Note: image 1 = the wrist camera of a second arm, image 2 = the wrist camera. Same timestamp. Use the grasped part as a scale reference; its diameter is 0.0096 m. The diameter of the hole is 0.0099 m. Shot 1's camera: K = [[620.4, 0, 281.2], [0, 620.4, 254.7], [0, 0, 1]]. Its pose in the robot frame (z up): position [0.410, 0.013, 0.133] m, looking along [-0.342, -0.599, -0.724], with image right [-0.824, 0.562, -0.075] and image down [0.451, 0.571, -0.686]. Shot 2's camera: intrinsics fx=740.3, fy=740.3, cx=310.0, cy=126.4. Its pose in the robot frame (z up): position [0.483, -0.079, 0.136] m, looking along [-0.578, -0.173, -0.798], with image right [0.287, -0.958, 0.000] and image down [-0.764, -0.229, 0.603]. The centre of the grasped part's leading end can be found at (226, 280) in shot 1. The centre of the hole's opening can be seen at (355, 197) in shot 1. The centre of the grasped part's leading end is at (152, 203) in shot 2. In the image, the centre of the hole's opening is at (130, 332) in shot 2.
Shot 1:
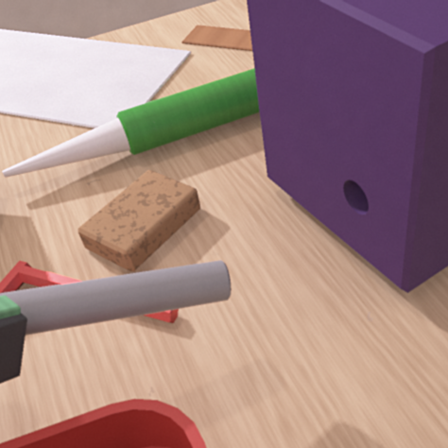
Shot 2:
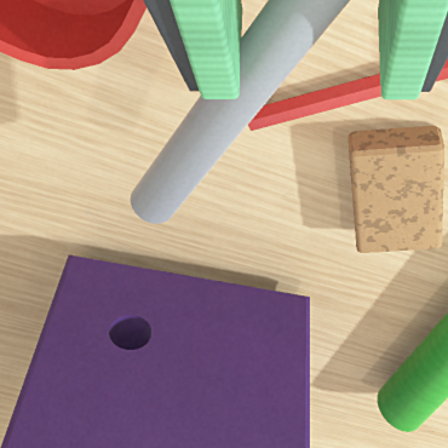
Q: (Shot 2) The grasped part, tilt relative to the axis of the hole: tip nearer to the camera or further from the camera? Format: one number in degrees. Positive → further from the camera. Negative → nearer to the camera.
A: 13
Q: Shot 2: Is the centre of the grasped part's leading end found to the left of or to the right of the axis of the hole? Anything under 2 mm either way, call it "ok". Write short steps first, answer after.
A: Tip at (152, 203), hole at (130, 332)
Gap along the axis ≈ 40.4 mm
Pushed straight in, it lands at (129, 324)
Its miss has a component of 2.2 px to the left
Scale that way ≈ 4.32 px/mm
Offset = 2.2 / 4.32 = 0.5 mm
=> ok
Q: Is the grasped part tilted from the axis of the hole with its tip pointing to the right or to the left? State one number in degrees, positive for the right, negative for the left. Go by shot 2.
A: -15
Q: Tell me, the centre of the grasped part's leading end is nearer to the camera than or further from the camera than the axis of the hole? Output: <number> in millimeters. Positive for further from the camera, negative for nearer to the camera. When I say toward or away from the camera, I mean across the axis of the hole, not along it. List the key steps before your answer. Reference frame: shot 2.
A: Shot 2: tip at (152, 203), hole at (130, 332)
Shot 1: tip at (226, 280), hole at (355, 197)
Let g be the gap along the axis, d the offset away from shot 2's camera, and s the offset to the right in shot 2
s ≈ -0.5 mm
In shot 2 it looks 25.5 mm out along the axis: 0.59 g + 0.81 d = 25.5
In shot 1 it looks 35.6 mm out along the axis: 0.87 g + 0.36 d + 0.34 s = 35.6
Solving: g = 40.2 mm, d = 2.2 mm
=> 2.2
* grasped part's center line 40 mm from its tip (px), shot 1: (45, 309)
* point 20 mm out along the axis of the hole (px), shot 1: (293, 232)
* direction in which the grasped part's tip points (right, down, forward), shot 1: [0.93, -0.14, 0.33]
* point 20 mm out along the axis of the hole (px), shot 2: (140, 276)
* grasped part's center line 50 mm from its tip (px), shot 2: (264, 57)
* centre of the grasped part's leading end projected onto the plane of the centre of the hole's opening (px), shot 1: (357, 204)
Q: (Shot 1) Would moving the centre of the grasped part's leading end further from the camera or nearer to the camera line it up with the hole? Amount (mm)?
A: nearer, 1.2 mm
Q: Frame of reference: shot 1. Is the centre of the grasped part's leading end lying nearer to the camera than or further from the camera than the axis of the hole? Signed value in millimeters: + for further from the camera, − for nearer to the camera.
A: 1.2
